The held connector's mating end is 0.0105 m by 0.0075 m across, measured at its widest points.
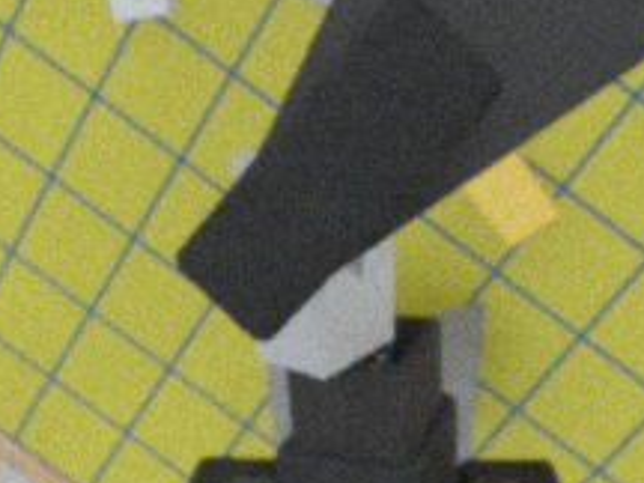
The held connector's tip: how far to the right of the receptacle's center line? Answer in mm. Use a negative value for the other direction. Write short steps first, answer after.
Tip at (327, 349), receptacle at (367, 339)
Gap along the axis ≈ 0.2 mm
Pushed straight in, it lands at (327, 351)
Its miss has a component of 39.7 px to the left
Scale that way ≈ 11.4 px/mm
Offset = 39.7 / 11.4 = 3.5 mm
Final answer: -3.5
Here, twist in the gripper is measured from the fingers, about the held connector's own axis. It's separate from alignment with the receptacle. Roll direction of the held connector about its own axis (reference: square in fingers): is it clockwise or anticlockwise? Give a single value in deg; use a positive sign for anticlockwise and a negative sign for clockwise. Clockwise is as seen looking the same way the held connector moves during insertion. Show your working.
Across its tip, its midline runs from (293, 339) to (362, 359)
Square in the fingers, that would run from (287, 344) to (368, 354)
So it's rolled about 18° clockwise
Final answer: -18
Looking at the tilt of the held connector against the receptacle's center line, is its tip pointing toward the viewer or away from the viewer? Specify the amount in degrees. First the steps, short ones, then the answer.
If it were straight, the held connector would be seen about 67° from end-on
It's seen about 66° from end-on
Its rear end leans 67 - 66 = 1° toward the viewer, so its tip points away from the viewer
Final answer: 1 degree away
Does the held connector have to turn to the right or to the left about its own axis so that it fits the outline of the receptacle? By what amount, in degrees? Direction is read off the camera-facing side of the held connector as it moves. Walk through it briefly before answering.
Across its tip, its midline runs from (293, 339) to (362, 359)
Matched to the receptacle, that would run from (287, 344) to (368, 354)
So it's rolled about 18° to the left
Final answer: 18 degrees right
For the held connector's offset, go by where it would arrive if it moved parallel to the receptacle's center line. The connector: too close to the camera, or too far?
Too close
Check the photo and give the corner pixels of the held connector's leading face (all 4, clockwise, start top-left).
(254, 360), (329, 320), (397, 338), (325, 381)
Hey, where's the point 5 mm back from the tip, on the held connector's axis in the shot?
(325, 295)
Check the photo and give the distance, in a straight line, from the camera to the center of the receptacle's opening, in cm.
9.6 cm
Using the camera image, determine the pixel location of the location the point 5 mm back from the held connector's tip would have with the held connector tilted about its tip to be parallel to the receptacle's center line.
(324, 295)
